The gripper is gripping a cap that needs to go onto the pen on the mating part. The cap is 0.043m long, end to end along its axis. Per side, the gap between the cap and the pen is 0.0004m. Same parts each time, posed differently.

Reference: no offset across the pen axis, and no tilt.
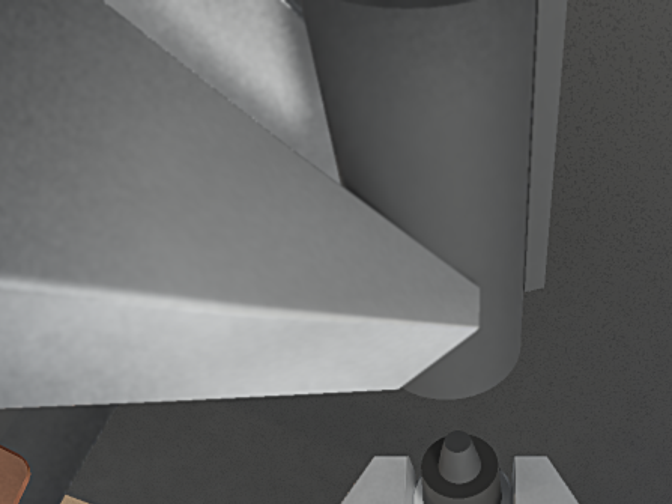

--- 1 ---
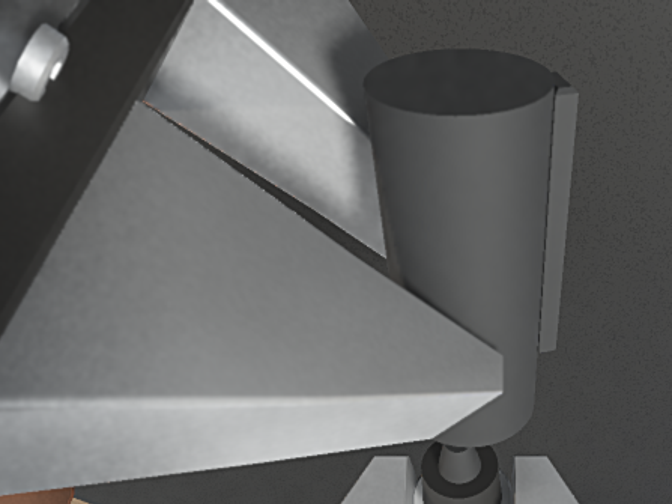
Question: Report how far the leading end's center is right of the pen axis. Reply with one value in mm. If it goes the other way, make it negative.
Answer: 2.4
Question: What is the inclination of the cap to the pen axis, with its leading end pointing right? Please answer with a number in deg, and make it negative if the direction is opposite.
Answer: -1
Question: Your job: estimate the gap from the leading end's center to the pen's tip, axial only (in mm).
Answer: 10.1 mm

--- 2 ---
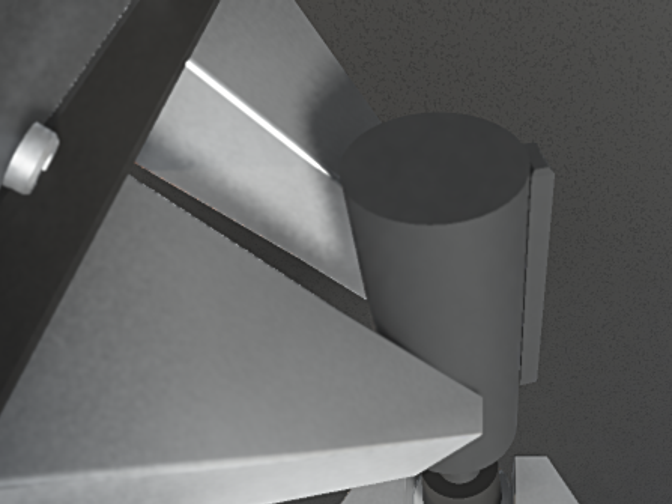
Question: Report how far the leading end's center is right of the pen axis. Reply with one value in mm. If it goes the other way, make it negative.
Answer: 0.0
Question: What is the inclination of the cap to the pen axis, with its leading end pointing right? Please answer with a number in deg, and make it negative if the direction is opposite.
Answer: 0
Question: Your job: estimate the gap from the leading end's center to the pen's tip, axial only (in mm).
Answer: 4.9 mm

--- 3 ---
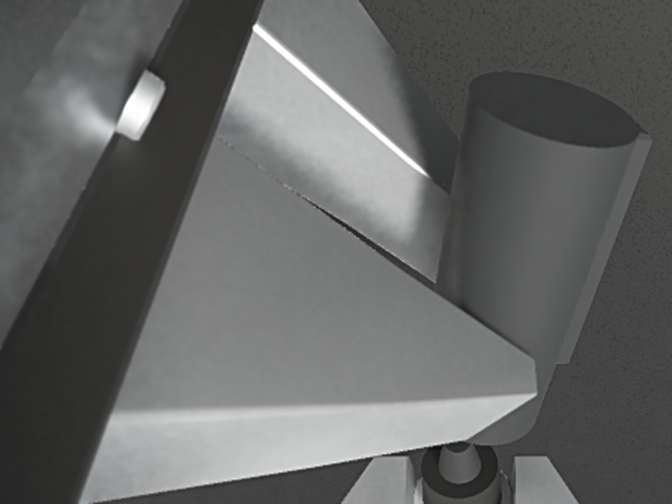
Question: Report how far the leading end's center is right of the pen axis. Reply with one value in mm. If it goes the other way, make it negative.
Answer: 3.5
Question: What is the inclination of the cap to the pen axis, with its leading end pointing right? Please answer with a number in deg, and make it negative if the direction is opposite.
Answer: -13
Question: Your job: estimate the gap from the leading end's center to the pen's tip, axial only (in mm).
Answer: 6.7 mm

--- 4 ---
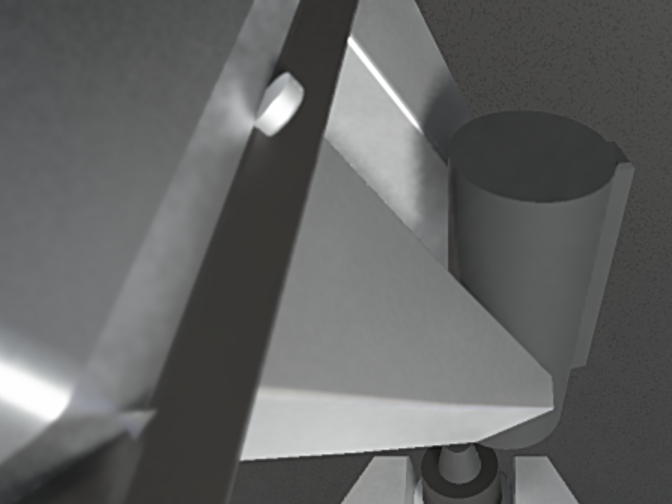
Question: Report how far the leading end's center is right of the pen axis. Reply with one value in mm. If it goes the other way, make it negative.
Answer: 7.7
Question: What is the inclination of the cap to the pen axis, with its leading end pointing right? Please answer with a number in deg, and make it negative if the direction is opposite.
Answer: -4
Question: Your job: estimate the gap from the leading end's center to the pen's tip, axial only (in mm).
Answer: 0.8 mm

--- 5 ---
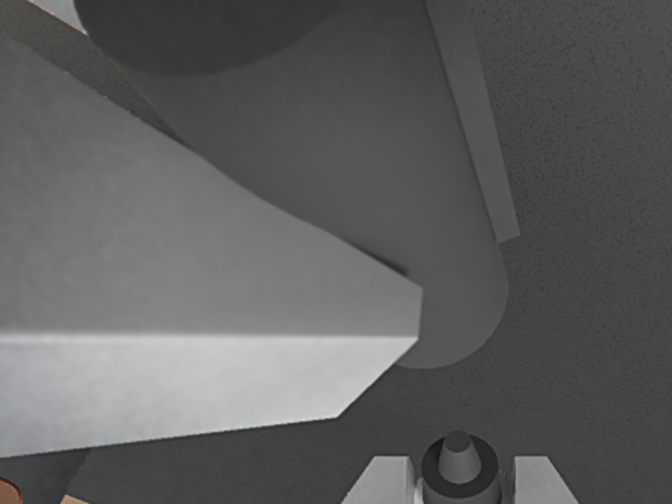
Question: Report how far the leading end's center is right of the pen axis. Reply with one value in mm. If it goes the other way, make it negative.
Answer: -1.8
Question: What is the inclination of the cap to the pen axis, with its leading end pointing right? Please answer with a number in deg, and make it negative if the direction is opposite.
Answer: 12
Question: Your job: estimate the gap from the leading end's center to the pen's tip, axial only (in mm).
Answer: 32.0 mm

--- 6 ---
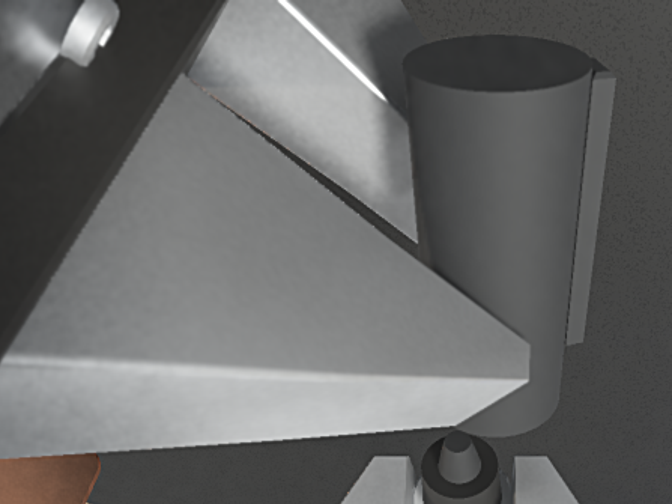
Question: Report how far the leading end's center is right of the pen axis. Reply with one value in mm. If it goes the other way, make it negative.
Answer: 6.0
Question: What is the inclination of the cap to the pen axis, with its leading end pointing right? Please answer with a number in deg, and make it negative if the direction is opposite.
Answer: -1
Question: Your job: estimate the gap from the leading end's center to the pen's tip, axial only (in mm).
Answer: 11.1 mm

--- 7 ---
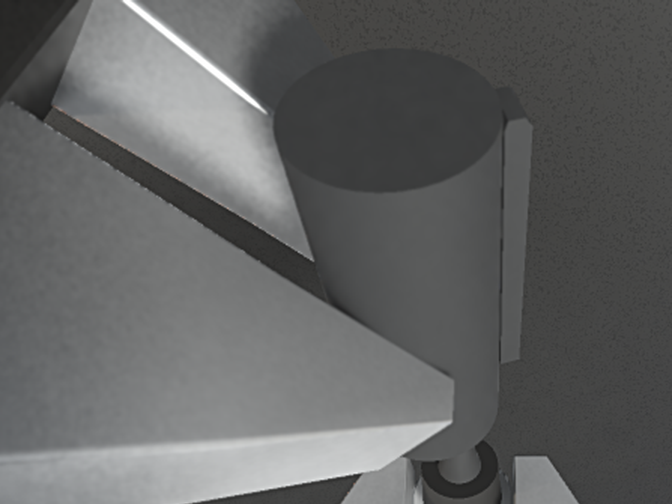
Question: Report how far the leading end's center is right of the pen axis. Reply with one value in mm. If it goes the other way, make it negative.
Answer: -3.2
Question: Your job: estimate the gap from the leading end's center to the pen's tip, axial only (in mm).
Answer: 13.6 mm
